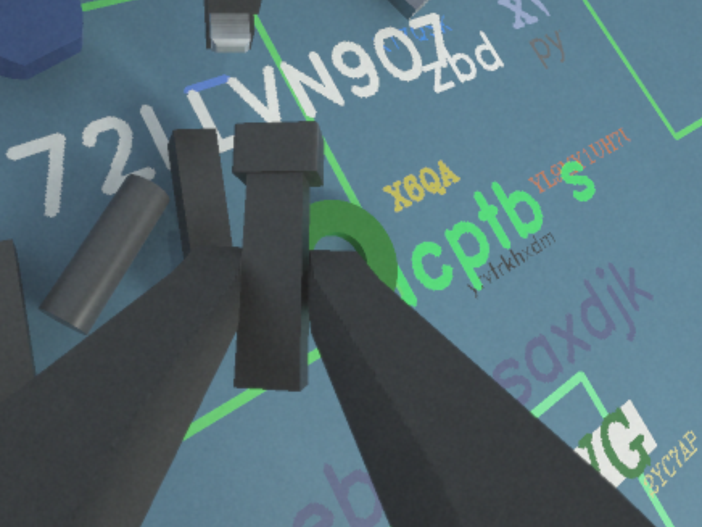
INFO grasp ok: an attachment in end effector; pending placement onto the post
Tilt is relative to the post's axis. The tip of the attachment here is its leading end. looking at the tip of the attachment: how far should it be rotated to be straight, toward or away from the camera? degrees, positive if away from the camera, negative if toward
+4°
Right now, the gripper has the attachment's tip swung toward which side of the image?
Right
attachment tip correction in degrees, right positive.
-6
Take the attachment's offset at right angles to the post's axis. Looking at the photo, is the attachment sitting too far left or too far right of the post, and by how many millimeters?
Too far right, 9.4 mm
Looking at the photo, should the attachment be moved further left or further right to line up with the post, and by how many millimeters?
Further left, 9.4 mm
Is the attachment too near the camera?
No
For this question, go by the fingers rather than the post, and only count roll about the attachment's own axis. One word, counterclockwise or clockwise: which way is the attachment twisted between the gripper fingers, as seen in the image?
counterclockwise
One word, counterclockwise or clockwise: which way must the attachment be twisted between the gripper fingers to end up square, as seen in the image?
clockwise
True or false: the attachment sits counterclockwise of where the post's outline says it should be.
True.
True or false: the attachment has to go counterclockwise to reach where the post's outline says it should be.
False.
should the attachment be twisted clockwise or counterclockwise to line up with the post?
clockwise
